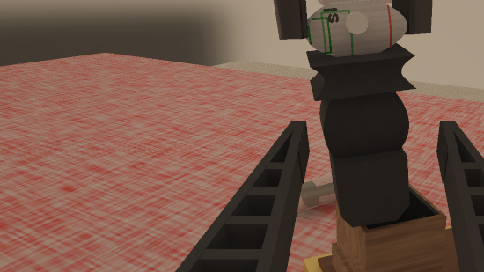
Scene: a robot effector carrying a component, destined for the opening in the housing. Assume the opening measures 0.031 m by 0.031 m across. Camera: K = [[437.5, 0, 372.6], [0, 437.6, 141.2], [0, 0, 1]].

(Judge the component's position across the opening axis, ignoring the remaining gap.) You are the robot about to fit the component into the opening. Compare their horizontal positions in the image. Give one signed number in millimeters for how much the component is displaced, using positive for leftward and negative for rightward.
+7.7 mm

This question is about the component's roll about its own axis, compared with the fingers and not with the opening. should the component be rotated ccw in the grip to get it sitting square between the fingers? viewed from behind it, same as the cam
yes

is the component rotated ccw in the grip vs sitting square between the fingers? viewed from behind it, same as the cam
no

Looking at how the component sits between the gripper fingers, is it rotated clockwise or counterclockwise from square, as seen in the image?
Clockwise

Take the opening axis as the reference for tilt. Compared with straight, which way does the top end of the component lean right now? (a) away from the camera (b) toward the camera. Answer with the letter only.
b

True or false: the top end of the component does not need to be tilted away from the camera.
False

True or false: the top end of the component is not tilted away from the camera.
True

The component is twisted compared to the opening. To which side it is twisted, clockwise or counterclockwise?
Clockwise

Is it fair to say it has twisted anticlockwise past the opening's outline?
No

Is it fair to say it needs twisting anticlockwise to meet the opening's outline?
Yes

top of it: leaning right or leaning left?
left

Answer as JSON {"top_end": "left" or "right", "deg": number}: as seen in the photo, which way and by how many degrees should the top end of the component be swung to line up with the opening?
{"top_end": "right", "deg": 5}

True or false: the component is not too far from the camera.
True
